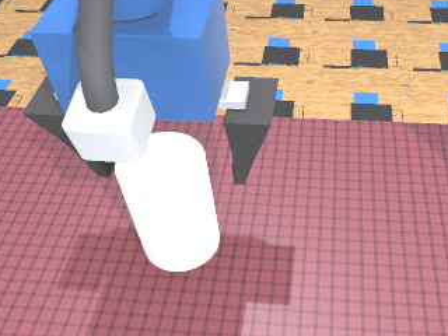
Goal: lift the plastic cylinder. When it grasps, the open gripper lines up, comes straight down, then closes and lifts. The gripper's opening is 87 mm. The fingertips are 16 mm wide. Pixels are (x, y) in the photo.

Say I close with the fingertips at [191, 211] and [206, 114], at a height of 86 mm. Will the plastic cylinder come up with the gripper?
No
